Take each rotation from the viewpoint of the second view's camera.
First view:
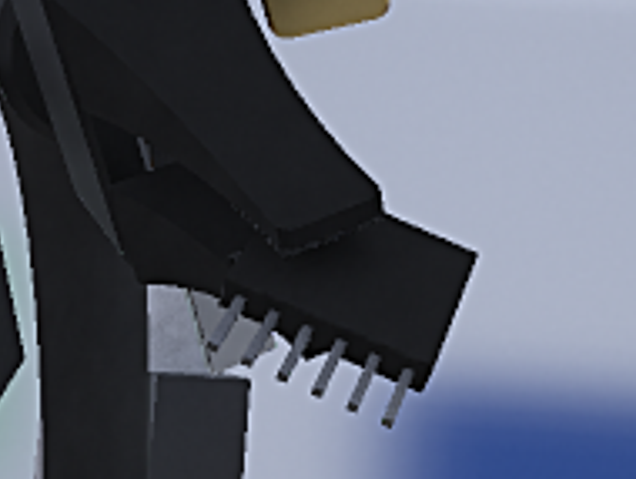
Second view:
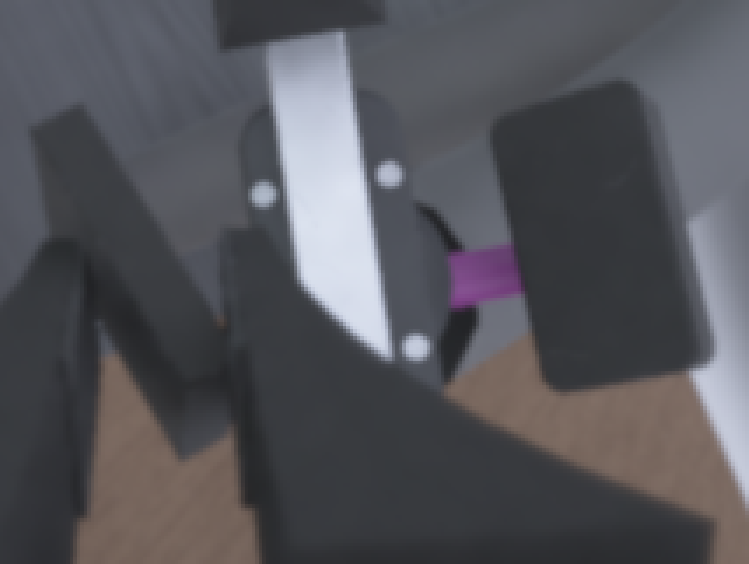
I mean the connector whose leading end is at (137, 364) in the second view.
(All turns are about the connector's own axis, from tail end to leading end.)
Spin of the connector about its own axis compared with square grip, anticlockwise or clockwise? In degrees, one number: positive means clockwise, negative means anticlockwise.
-27

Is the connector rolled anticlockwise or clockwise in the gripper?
Anticlockwise

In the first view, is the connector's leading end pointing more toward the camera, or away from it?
Toward
